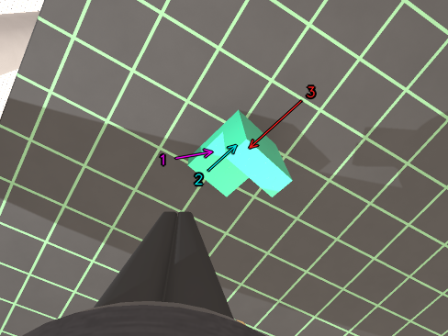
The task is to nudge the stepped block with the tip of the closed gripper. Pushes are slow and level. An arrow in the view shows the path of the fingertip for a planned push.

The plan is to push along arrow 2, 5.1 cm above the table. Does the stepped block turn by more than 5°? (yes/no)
yes
